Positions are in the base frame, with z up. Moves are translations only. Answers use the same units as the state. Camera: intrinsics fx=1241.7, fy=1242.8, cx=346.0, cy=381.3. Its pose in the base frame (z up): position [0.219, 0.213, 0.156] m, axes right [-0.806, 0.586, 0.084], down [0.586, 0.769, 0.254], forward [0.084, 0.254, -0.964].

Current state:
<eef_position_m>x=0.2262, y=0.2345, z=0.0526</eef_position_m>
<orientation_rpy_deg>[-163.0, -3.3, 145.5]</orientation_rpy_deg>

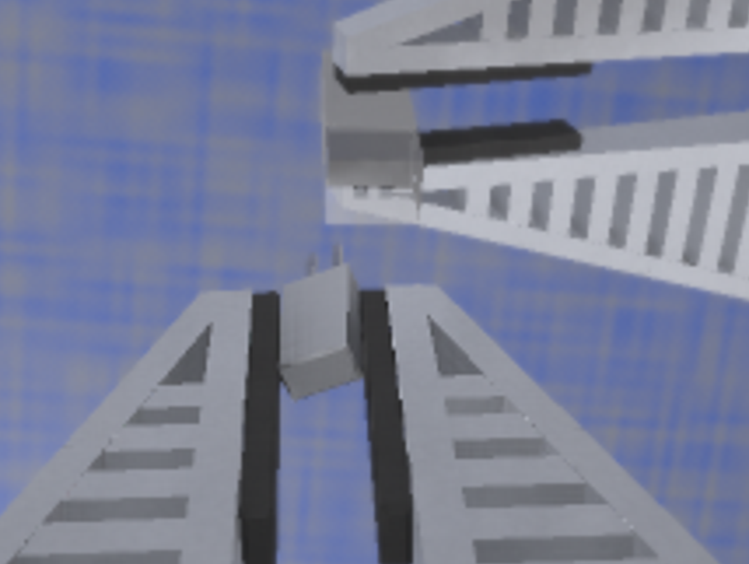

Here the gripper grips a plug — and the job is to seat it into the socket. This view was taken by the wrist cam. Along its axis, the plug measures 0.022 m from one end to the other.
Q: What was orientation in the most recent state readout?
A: [-163.0, -3.3, 145.5]
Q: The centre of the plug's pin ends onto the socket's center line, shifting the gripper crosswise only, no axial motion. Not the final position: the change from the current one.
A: x=-0.0046, y=0.0023, z=0.0005
